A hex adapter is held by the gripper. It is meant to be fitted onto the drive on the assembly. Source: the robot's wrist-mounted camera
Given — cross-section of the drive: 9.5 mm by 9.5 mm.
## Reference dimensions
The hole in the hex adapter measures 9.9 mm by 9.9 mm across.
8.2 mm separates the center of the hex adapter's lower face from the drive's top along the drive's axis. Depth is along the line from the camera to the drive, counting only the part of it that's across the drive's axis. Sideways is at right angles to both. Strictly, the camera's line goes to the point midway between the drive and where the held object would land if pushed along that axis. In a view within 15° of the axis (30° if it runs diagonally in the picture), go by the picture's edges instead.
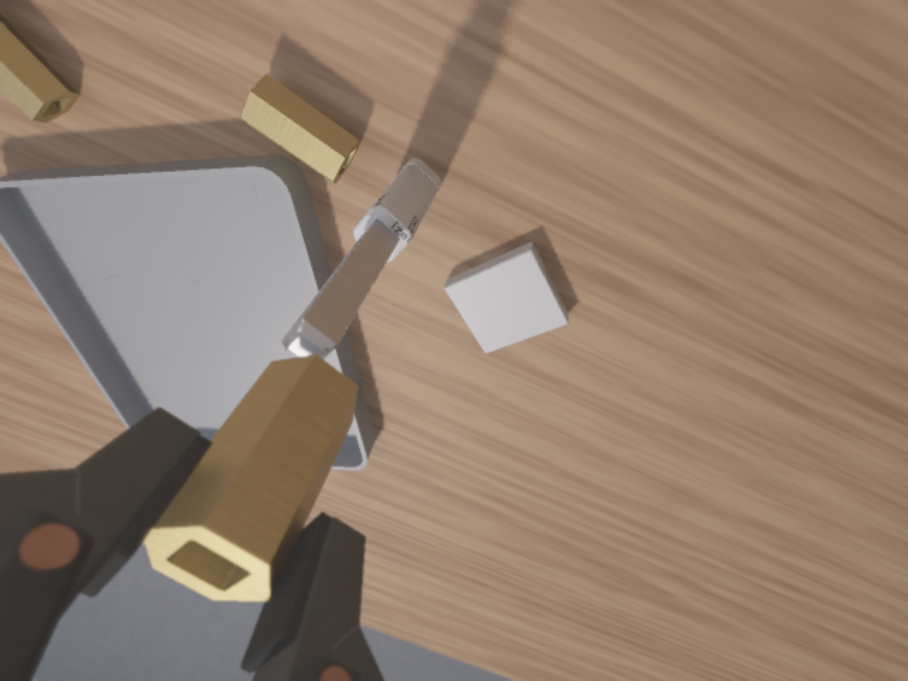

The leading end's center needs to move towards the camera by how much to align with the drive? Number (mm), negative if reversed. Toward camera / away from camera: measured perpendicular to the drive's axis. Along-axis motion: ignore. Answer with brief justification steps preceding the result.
Leading end at (314, 391), drive at (305, 349)
Gap along the axis ≈ 8.2 mm
Pushed straight on, it lands at (328, 366)
Its miss has a component of 3.2 px away from the camera
Scale that way ≈ 3.33 px/mm
Offset = 3.2 / 3.33 = 1.0 mm
So: 1.0

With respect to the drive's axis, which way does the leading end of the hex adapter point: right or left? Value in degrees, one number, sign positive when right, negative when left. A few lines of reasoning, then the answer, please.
Leading end at (314, 391)
30 mm back along its center line: (237, 517)
If it were straight, that would be at (239, 518)
The difference has a component of 2.3 px left
At about 6.6 px/mm, that's 2.3 / 6.6 = 0.3 mm
Its tail end leans asin(0.3 / 30) = 1° that way, so its leading end points right
So: 1
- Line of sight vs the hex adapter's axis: 48 degrees
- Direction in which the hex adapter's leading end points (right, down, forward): [0.16, -0.57, 0.81]
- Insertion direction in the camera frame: [0.15, -0.58, 0.80]
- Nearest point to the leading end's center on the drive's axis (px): (288, 373)
